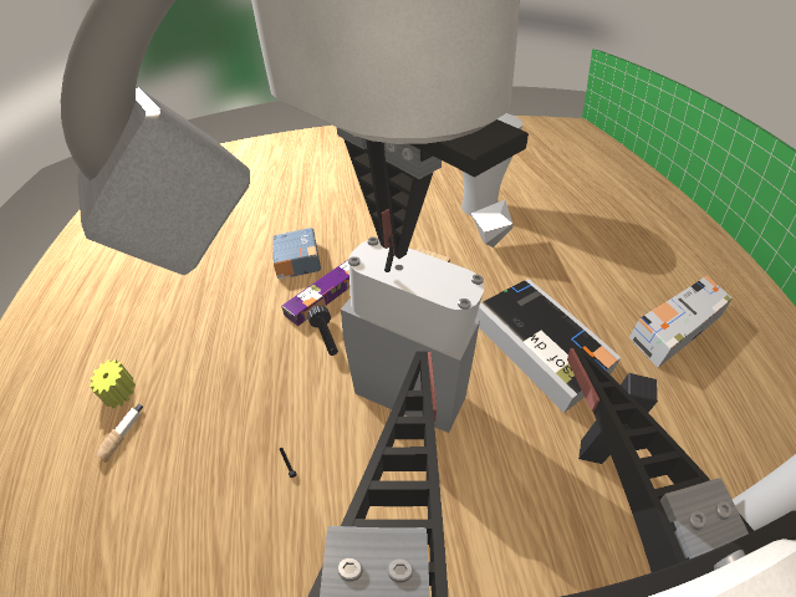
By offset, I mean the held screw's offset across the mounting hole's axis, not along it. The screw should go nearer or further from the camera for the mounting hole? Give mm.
Further, 5.5 mm.

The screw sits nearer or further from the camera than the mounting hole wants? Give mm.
Nearer, 5.5 mm.

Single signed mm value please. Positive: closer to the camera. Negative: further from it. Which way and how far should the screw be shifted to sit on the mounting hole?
-5.5

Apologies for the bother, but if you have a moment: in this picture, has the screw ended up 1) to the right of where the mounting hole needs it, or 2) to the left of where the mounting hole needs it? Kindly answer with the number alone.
2

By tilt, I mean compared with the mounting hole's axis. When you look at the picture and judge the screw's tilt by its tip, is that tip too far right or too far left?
The tip is too far left.

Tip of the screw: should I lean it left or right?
Right.

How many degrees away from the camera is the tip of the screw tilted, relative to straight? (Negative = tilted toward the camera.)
7°
